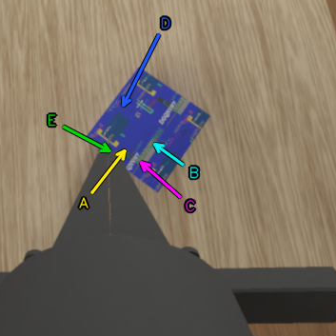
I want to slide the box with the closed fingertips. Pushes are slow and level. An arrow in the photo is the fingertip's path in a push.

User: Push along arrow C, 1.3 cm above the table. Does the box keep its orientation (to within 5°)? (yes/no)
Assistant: no
